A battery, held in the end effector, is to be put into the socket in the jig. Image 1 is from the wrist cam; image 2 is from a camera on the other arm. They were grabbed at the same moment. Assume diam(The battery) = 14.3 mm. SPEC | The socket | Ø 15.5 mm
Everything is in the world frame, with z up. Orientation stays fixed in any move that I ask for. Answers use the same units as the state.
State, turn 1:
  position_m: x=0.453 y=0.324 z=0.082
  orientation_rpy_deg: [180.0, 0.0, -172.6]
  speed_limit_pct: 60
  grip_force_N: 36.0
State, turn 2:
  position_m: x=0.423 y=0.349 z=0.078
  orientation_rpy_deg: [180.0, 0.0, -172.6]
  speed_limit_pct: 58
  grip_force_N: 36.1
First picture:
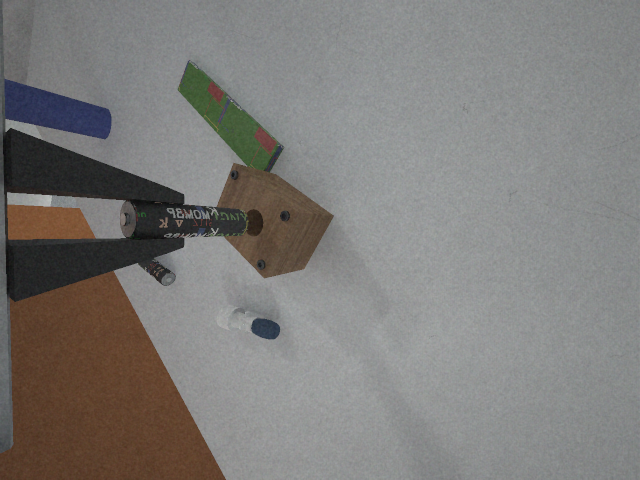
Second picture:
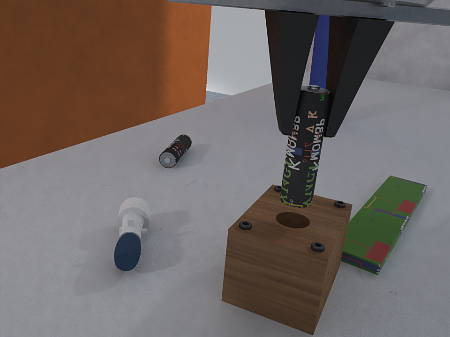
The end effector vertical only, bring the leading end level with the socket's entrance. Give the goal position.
x=0.423 y=0.349 z=0.069

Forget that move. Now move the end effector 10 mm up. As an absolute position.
x=0.423 y=0.349 z=0.088
